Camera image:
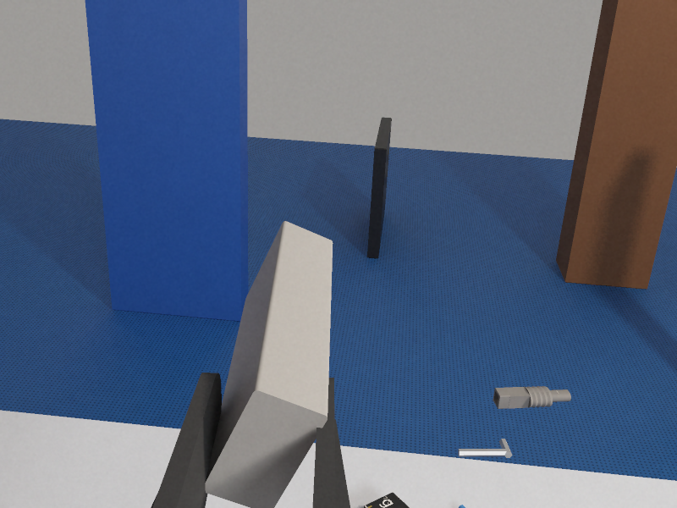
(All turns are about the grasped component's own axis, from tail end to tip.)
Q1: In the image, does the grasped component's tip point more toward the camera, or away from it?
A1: Away
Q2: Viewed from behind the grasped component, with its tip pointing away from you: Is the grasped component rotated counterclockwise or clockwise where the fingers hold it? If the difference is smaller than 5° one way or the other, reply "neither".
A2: Clockwise
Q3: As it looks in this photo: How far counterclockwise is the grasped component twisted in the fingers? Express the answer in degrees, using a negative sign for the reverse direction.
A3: -23
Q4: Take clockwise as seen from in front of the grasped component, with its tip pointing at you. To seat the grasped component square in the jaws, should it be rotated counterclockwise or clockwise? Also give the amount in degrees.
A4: Clockwise, 23°
